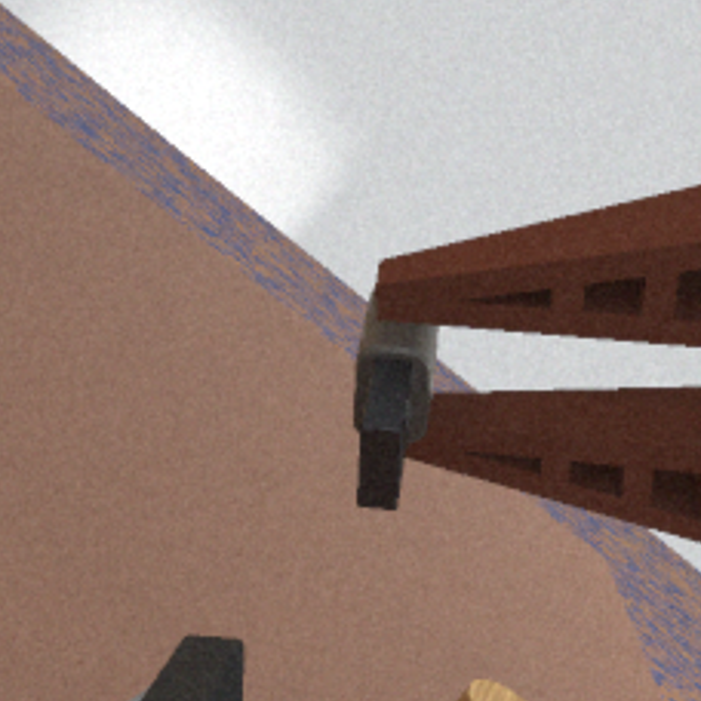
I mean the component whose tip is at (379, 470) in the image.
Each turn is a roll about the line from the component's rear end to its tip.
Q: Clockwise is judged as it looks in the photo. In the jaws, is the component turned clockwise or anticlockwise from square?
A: clockwise

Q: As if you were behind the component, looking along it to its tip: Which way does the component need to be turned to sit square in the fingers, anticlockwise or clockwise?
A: clockwise
